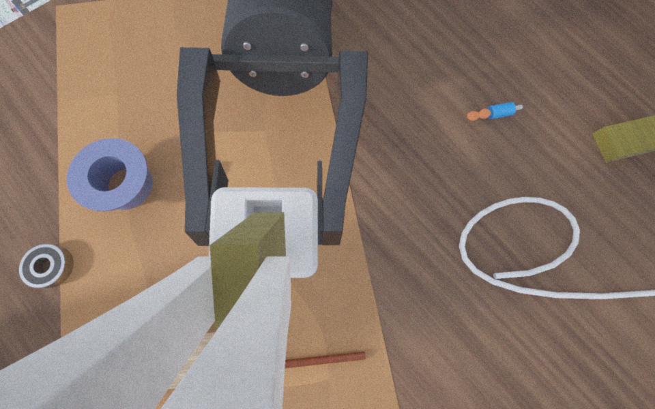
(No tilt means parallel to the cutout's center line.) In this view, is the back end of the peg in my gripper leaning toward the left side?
Yes
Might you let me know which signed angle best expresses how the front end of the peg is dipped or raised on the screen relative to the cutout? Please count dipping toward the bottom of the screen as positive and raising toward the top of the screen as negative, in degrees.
-17°
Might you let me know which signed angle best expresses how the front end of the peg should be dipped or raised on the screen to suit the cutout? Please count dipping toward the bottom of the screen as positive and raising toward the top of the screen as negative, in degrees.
+17°
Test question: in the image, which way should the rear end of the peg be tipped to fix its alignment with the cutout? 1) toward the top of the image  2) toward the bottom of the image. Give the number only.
1
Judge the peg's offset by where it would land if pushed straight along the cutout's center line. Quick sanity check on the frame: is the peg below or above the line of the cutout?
Below
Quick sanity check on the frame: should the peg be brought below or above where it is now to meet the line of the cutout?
Above
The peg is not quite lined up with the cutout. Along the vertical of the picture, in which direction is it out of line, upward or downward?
Downward
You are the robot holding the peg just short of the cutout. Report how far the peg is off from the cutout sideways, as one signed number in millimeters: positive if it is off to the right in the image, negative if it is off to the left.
+4.9 mm
